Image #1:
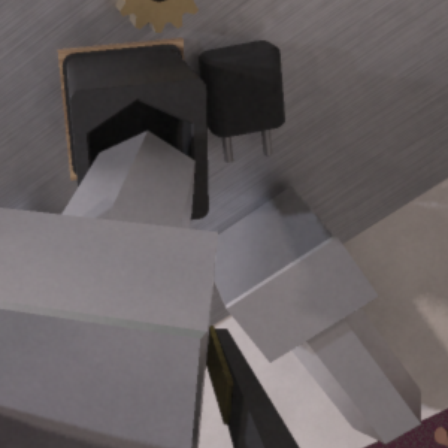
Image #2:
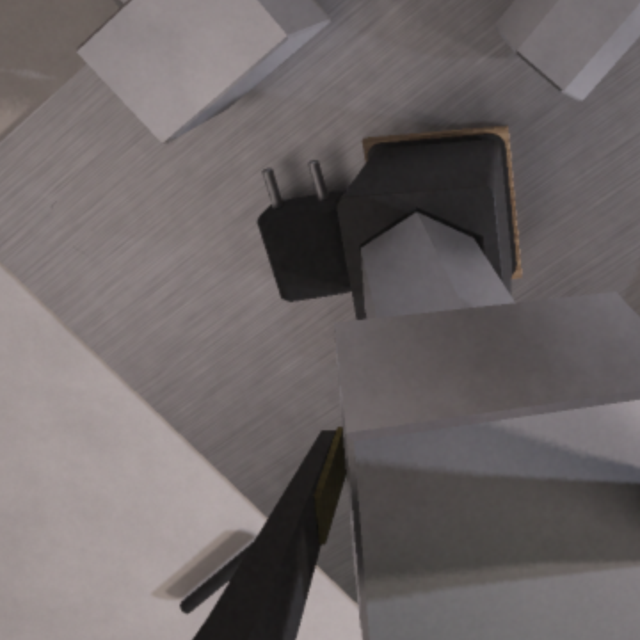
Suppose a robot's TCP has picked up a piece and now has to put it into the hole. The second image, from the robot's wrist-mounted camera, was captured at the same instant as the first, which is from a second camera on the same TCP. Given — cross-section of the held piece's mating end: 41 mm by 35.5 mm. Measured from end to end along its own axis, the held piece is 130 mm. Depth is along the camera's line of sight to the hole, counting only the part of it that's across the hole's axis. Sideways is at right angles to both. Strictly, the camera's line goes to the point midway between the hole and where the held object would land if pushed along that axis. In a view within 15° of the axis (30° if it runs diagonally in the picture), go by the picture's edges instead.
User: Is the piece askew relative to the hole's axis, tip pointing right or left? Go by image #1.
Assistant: right
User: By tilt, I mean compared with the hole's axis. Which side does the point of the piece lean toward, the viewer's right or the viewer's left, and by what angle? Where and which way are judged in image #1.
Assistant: The viewer's right, 15°
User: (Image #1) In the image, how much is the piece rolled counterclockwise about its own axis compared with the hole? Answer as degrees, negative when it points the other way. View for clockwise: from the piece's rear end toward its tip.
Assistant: -5
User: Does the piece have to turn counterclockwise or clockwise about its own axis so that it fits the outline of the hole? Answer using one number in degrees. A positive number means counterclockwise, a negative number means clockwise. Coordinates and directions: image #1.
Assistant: 5
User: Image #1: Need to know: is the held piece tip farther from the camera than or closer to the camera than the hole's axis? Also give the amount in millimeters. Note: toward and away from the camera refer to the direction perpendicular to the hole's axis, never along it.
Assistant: farther, 5.3 mm
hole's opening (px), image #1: [141, 157]
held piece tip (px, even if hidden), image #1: [146, 181]
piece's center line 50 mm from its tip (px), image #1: [121, 243]
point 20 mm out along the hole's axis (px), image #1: [148, 176]
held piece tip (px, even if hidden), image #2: [418, 272]
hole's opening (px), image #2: [425, 273]
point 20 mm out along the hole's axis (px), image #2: [417, 299]
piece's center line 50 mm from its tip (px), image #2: [447, 342]
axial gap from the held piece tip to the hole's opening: 11.1 mm
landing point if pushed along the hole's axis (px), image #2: [423, 258]
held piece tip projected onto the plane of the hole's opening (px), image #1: [142, 170]
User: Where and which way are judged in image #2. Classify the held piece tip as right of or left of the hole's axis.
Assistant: left
